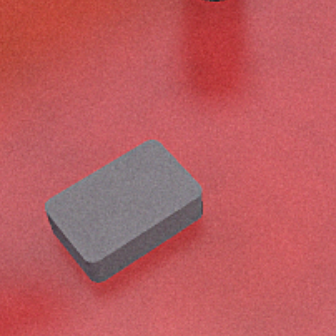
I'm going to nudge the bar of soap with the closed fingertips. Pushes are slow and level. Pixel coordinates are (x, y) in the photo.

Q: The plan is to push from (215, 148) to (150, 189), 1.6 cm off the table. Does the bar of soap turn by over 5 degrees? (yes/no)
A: no
